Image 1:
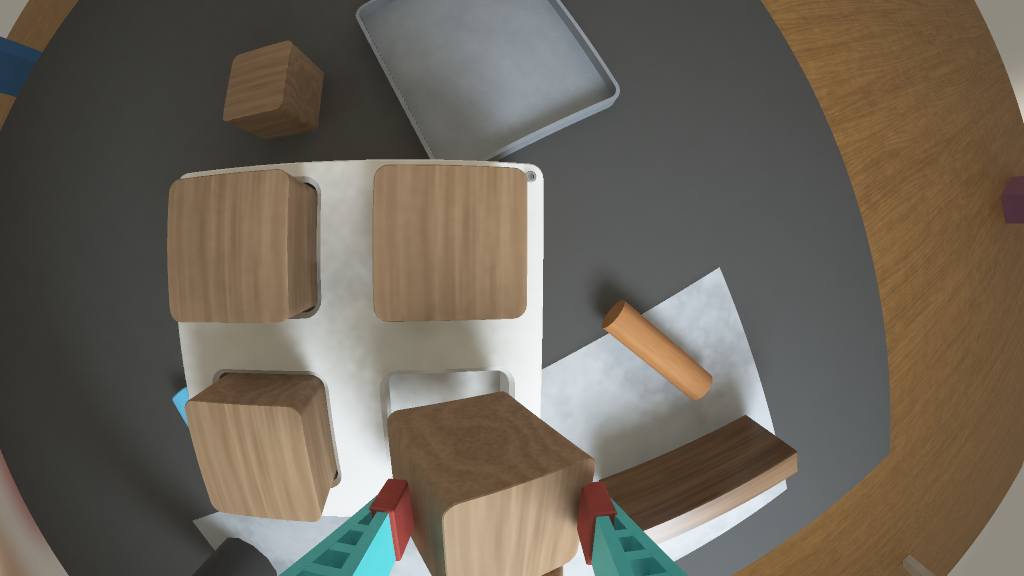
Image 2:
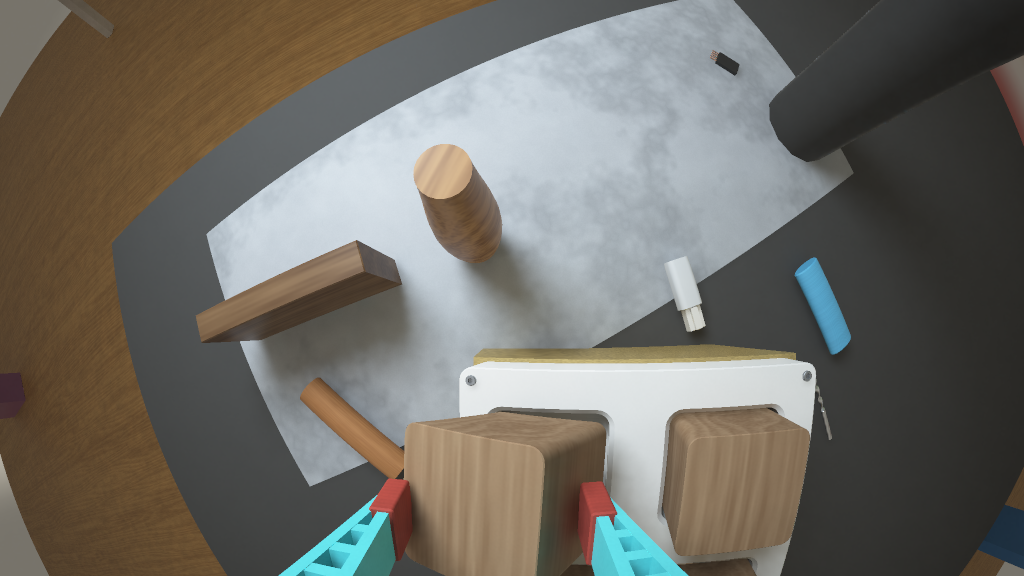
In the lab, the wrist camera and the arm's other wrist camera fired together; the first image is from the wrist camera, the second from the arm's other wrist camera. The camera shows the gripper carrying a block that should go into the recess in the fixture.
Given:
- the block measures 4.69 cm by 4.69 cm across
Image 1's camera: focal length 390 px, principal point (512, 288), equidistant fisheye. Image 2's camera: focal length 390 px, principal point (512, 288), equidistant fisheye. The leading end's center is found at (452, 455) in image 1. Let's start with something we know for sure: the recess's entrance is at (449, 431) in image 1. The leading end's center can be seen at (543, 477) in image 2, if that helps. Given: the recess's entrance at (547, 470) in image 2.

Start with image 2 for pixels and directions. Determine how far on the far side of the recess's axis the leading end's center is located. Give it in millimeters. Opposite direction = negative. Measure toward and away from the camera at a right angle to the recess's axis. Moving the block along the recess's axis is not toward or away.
-3
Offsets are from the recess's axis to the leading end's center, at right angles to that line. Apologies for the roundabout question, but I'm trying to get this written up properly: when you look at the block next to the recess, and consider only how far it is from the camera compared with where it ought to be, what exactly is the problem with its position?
It's too close to the camera
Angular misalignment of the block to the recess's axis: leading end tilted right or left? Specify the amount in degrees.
right, 19 deg
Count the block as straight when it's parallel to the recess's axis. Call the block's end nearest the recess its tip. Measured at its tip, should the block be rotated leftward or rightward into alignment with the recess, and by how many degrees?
Leftward, 19°
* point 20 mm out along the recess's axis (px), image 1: (454, 455)
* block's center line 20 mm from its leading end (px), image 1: (476, 486)
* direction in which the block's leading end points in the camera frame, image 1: [-0.52, -0.19, 0.84]
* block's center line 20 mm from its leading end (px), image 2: (515, 490)
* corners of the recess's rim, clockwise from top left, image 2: (489, 410), (610, 415), (603, 523), (490, 514)
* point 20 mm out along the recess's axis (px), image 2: (539, 489)
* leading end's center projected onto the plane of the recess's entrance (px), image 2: (548, 463)
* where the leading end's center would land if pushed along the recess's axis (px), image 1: (449, 438)
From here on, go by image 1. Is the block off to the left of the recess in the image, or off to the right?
It's off to the left.
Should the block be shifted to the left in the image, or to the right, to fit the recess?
It should be shifted to the right.
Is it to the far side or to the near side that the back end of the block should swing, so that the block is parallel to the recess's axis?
near side
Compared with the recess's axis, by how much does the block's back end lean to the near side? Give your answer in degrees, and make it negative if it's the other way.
-9
